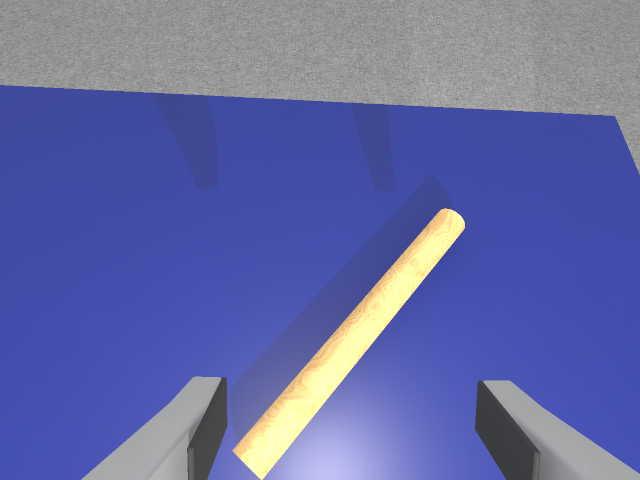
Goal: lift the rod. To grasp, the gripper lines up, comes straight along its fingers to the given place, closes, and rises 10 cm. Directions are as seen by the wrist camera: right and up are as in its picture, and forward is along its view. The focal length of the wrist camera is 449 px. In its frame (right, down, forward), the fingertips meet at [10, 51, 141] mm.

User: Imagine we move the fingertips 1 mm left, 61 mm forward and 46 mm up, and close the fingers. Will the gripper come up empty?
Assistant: Yes
